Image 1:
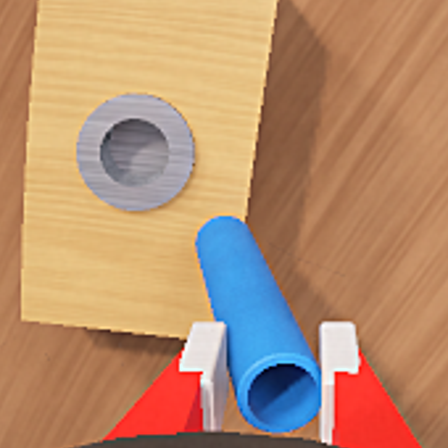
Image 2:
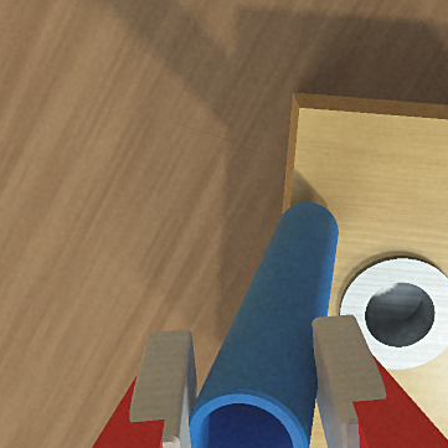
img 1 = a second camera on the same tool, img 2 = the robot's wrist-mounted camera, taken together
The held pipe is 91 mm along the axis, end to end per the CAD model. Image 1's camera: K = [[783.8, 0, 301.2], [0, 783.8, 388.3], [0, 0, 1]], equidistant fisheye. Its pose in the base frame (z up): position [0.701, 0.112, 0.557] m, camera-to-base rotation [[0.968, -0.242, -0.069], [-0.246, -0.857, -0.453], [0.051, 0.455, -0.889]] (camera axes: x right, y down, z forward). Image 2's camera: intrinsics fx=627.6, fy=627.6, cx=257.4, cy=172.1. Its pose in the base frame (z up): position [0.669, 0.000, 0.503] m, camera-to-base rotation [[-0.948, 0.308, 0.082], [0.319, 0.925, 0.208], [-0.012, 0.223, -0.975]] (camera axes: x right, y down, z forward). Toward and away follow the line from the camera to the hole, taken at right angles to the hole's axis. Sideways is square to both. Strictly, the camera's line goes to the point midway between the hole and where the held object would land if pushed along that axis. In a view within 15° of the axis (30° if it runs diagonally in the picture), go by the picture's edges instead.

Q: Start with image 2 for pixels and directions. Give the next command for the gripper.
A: Tilt the held pipe's rear end 8.1° to the right and 3.6° further from the camera, pivoting on its tip. Shift the held pipe 15.8 mm to the right and 32.4 mm further from the camera. Then push it straight in.
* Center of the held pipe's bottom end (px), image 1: (224, 243)
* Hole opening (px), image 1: (134, 153)
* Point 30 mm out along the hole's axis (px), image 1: (115, 174)
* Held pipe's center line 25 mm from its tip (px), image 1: (235, 272)
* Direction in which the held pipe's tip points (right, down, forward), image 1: [-0.20, -0.46, 0.86]
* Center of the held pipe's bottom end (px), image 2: (307, 231)
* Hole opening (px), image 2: (399, 315)
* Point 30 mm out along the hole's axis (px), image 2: (426, 372)
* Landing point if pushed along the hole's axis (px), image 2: (307, 229)
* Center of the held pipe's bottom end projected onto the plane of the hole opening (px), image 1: (224, 241)
